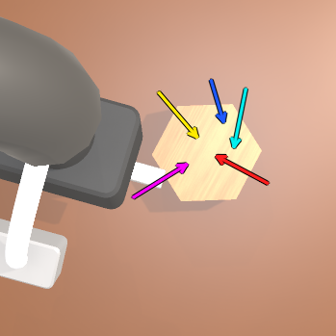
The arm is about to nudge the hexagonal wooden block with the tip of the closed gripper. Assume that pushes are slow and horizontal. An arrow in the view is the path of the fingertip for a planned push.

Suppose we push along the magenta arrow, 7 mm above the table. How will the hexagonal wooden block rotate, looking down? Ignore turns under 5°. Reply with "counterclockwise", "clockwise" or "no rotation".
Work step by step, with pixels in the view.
The push goes from [133, 197] to [186, 164].
In the view, it goes mostly right.
The center of mass is at [207, 151].
The push's line passes through the center of mass.
Pushing right, through the center of mass, slides it with almost no turn.
Answer: no rotation
